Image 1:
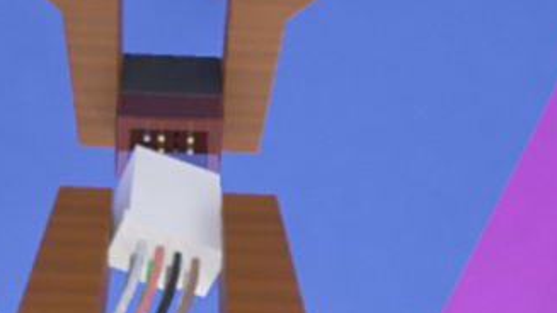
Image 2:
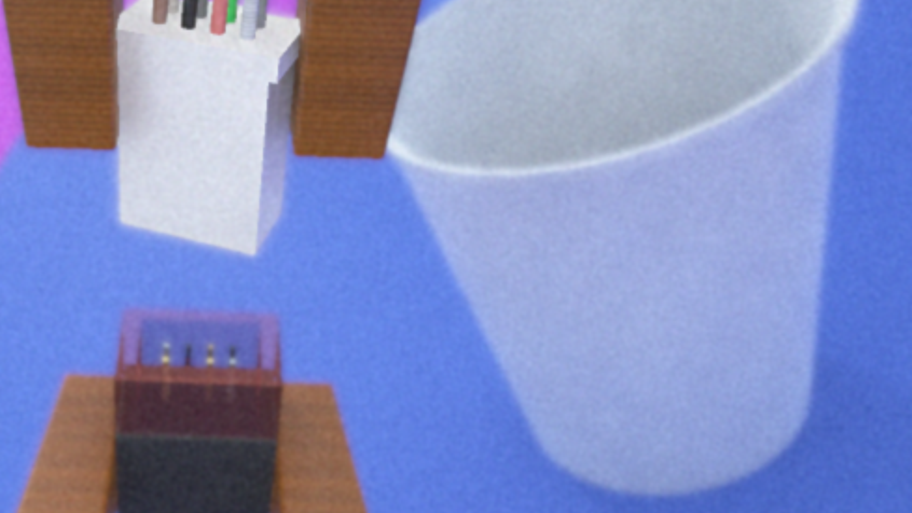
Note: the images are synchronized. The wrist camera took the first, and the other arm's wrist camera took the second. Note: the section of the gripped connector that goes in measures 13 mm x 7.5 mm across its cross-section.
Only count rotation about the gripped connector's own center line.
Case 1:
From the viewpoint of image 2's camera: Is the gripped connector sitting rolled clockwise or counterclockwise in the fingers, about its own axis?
clockwise
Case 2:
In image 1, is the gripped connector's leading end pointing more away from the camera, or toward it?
away
